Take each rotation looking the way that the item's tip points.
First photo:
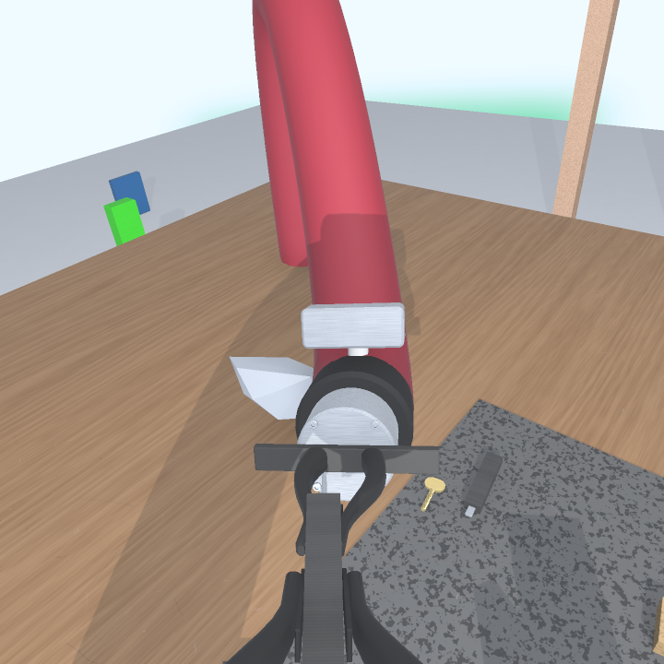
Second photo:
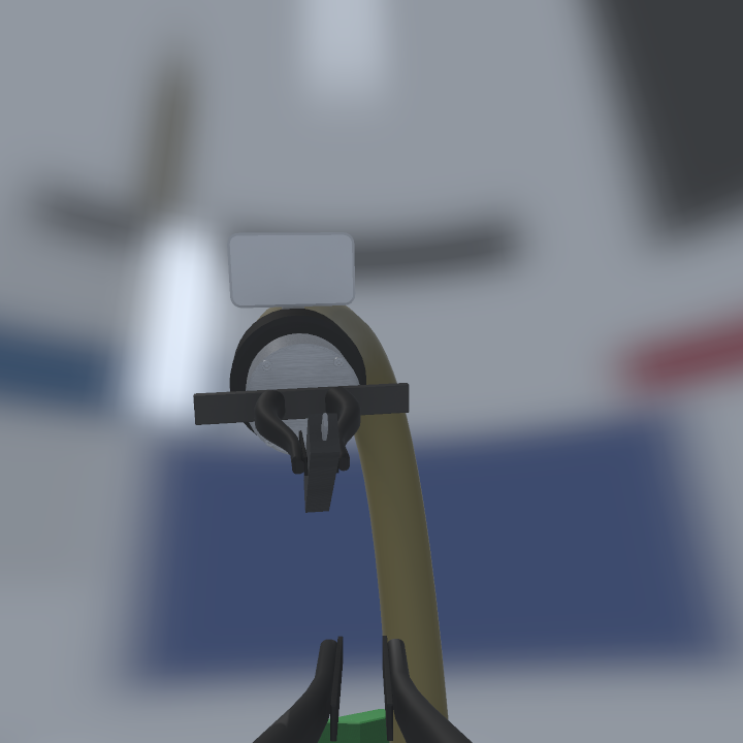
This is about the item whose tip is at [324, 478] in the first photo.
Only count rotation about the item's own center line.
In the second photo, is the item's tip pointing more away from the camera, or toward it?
Toward
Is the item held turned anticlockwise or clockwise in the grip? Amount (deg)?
1 degree anticlockwise
